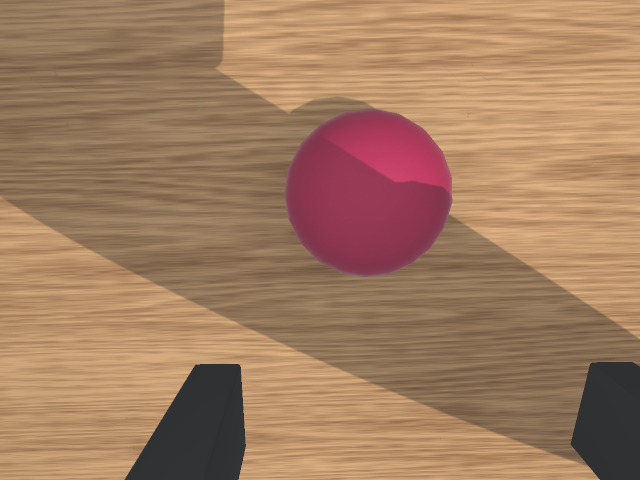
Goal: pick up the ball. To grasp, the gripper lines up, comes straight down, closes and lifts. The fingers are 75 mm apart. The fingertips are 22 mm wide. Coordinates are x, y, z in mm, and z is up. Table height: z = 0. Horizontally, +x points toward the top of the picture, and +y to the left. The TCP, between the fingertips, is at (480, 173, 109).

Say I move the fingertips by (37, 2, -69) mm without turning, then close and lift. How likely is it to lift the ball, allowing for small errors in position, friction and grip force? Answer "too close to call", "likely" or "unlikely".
likely
